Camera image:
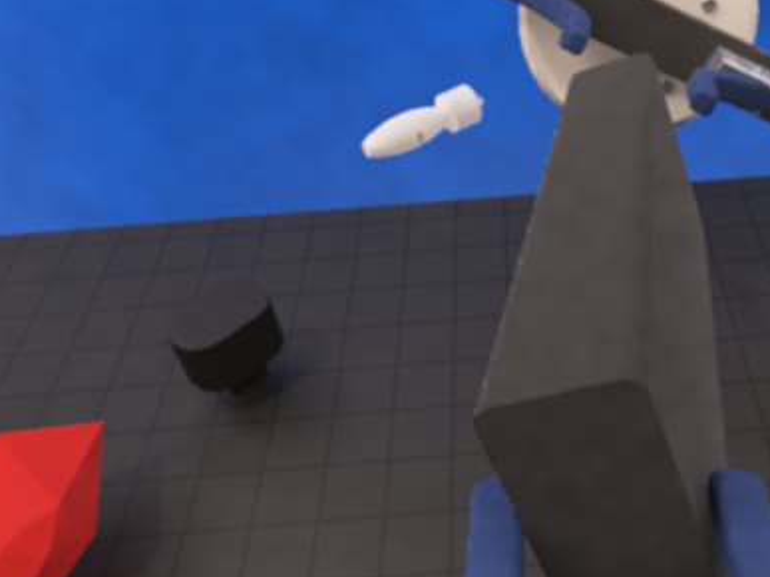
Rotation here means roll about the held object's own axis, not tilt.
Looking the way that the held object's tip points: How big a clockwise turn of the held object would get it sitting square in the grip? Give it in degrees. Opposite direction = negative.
18
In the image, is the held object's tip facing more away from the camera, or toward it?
Away
